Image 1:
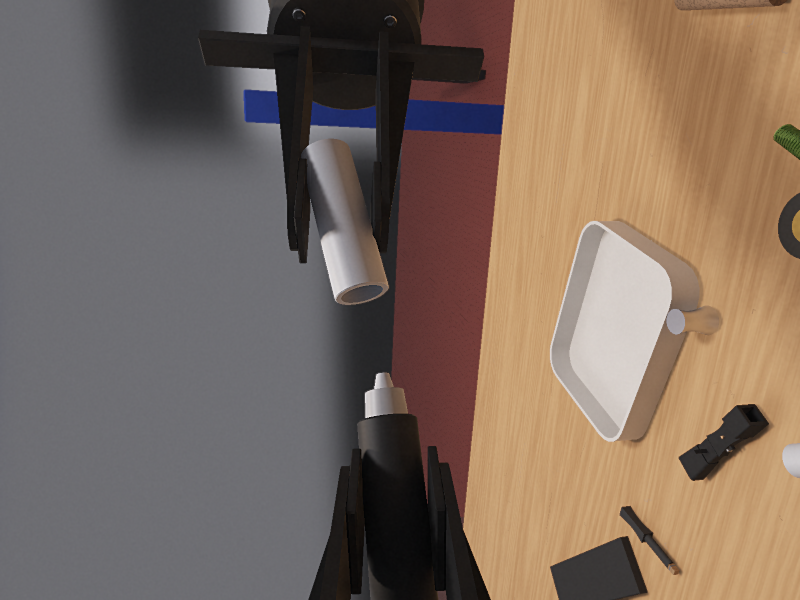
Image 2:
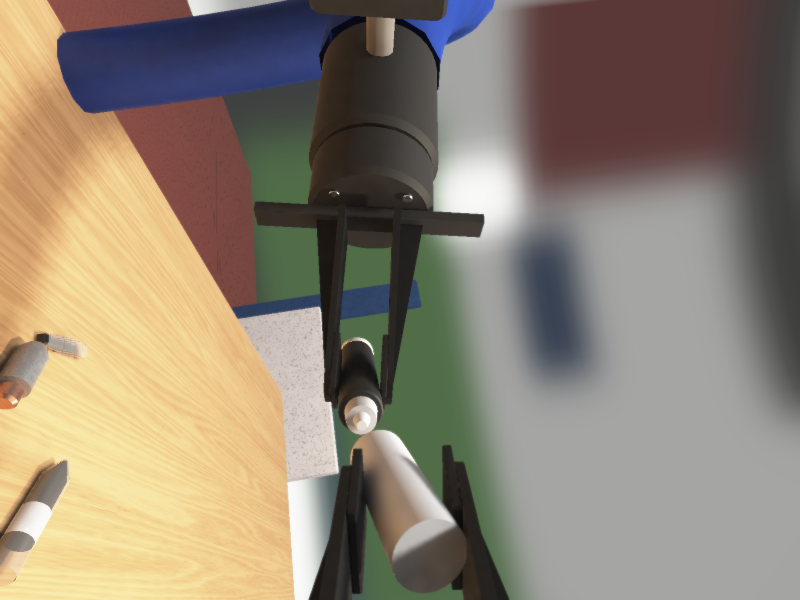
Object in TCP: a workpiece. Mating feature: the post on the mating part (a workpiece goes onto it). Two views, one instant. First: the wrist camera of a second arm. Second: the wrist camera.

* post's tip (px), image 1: (382, 374)
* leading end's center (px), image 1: (362, 294)
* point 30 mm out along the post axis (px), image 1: (373, 278)
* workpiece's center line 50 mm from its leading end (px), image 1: (325, 156)
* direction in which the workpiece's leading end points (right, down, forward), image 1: [0.26, 0.91, -0.31]
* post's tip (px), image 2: (362, 425)
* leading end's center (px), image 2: (377, 456)
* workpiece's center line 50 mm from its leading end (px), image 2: (429, 554)
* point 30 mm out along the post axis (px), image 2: (365, 467)
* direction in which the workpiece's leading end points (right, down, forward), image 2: [-0.26, -0.13, 0.96]
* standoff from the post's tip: 25 mm
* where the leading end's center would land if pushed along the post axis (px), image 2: (373, 422)
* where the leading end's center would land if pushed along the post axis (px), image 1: (369, 374)
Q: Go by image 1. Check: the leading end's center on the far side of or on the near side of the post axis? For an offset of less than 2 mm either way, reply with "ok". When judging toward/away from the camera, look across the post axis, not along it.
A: ok
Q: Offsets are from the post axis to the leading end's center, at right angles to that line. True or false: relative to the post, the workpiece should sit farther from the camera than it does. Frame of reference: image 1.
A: True
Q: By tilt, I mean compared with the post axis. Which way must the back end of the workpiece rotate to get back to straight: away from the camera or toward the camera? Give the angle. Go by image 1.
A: Away from the camera, 2°
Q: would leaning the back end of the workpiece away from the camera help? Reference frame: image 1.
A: yes
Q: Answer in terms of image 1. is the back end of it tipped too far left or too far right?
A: left
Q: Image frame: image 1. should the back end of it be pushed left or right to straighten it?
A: right
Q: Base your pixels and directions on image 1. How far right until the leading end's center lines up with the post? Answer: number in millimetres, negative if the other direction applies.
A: 4
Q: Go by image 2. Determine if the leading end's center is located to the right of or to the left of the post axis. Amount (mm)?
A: right, 4 mm
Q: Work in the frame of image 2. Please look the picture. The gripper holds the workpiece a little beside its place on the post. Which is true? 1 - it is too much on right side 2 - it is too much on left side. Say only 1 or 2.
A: 1
